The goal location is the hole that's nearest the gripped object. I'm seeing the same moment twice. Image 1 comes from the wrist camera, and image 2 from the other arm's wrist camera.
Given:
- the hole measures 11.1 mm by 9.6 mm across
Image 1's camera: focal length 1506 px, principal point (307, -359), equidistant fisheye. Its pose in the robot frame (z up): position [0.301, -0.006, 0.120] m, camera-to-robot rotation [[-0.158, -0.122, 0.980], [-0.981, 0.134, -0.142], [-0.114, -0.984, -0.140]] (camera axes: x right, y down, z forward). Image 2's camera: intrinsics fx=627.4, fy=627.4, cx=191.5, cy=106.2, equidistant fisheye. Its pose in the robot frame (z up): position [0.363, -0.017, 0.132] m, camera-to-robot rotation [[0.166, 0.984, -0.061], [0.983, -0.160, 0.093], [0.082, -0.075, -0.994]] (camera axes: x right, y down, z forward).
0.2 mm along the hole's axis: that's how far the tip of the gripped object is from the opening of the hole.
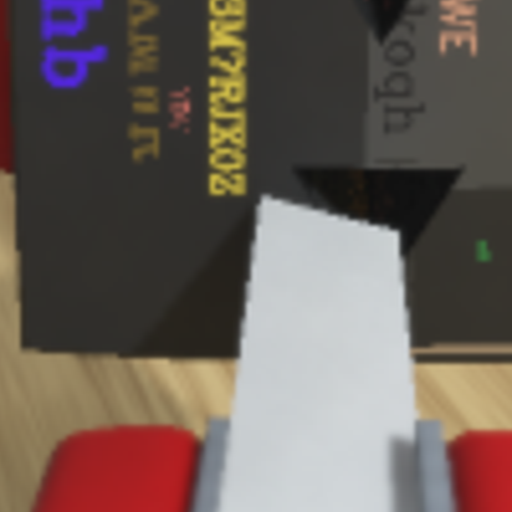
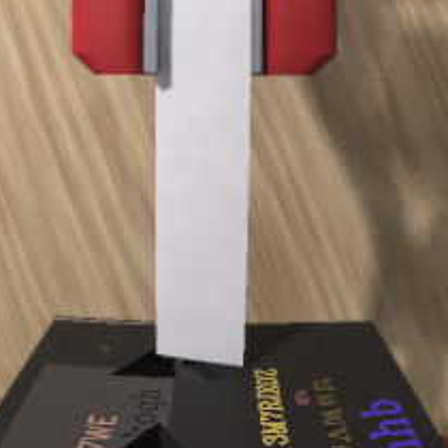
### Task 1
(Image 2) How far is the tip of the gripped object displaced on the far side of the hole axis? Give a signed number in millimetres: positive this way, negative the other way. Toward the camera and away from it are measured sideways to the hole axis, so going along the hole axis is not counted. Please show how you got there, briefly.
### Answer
Image 2: tip at (206, 352), hole at (169, 363)
Image 1: tip at (318, 247), hole at (377, 213)
Let g be the gap along the axis, d the offset away from image 2's camera, and s the offset to the right in image 2
s ≈ 3.8 mm
In image 2 it looks 1.1 mm out along the axis: 0.89 g + 0.45 d - 0.01 s = 1.1
In image 1 it looks 1.9 mm out along the axis: 0.38 g + 0.93 d - 0.04 s = 1.9
Solving: g = 0.2 mm, d = 2.1 mm
=> 2.1
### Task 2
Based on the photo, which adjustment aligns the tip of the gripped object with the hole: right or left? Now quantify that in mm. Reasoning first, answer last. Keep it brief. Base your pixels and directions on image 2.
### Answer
Tip at (206, 352), hole at (169, 363)
Gap along the axis ≈ 0.2 mm
Pushed straight in, it lands at (206, 354)
Its miss has a component of 37.3 px right
Scale that way ≈ 9.86 px/mm
Offset = 37.3 / 9.86 = 3.8 mm
=> Left, 3.8 mm
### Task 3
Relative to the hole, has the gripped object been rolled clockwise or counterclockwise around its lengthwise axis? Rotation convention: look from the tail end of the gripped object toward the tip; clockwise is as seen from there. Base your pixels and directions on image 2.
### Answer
Clockwise
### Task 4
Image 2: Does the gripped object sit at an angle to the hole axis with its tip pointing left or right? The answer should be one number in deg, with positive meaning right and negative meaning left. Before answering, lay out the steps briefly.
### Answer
Tip at (206, 352)
30 mm back along its center line: (209, 58)
If it were straight, that would be at (209, 58)
The difference has a component of 0.0 px right
At about 10.54 px/mm, that's 0.0 / 10.54 = 0.0 mm
Its tail end leans asin(0.0 / 30) = 0° that way
=> 0
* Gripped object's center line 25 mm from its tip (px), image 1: (312, 442)
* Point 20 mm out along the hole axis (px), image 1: (386, 355)
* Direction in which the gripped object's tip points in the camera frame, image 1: [0.02, 0.00, 1.00]
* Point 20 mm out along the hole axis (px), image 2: (168, 167)
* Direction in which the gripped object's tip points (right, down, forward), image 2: [-0.01, 1.00, 0.06]
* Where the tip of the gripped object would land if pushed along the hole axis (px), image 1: (318, 246)
